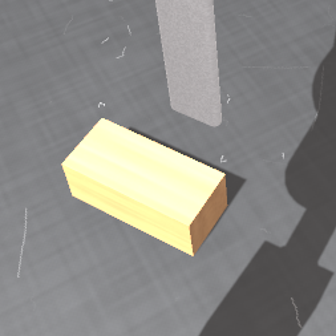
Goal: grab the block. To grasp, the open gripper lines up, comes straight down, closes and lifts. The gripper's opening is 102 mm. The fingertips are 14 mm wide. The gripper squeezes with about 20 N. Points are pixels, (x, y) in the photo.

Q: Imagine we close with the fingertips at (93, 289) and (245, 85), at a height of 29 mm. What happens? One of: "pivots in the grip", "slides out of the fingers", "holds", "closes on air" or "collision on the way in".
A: closes on air
